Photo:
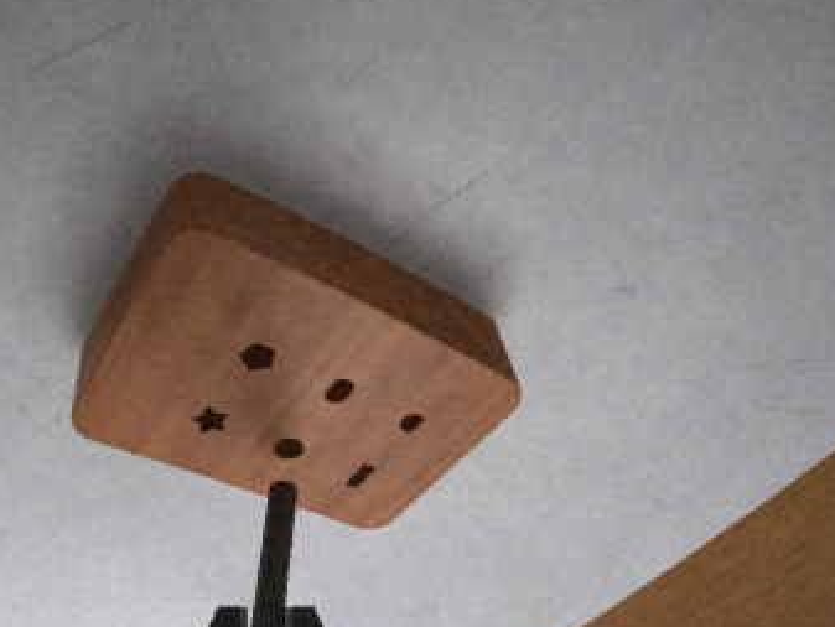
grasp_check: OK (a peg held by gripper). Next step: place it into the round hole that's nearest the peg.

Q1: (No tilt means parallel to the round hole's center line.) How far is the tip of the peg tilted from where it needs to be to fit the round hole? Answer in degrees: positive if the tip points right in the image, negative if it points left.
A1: +9°

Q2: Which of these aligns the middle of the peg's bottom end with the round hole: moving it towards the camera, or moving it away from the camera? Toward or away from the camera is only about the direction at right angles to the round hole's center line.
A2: towards

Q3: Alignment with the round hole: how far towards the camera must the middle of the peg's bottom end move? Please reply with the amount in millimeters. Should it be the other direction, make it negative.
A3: 4.4

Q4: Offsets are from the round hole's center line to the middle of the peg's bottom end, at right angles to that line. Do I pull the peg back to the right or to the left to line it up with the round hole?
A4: right

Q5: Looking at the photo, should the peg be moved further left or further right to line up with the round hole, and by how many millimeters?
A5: Further right, 2.1 mm

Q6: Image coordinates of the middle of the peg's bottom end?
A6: (283, 490)

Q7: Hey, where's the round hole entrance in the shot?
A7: (289, 449)

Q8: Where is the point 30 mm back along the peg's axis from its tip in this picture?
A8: (269, 603)

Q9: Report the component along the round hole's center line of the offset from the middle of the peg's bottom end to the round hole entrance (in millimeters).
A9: 8.2 mm

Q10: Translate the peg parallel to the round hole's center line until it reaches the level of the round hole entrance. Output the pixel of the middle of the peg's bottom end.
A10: (281, 463)
